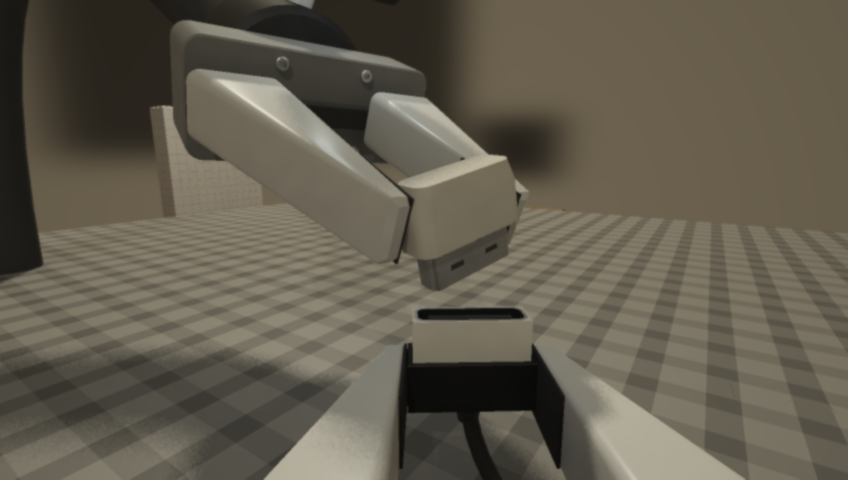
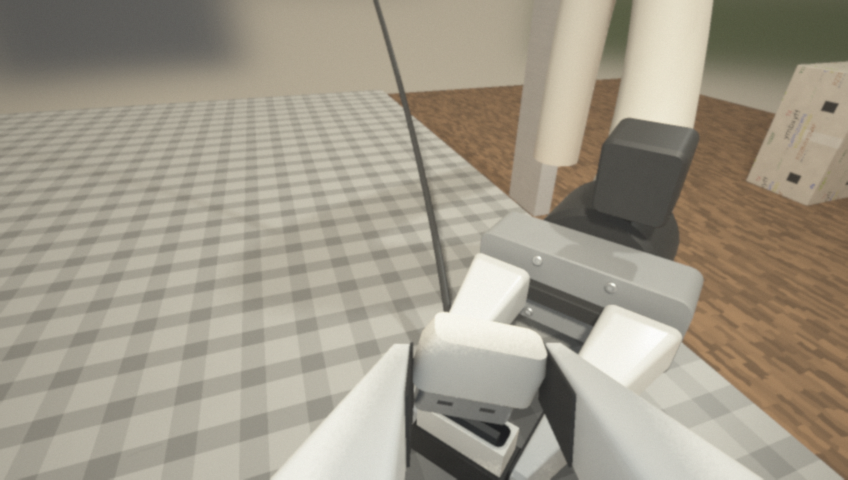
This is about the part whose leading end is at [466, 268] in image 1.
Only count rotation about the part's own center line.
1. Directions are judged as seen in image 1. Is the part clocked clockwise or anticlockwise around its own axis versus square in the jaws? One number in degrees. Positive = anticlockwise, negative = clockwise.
+1

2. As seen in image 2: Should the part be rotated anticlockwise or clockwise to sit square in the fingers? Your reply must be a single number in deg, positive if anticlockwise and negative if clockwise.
-1
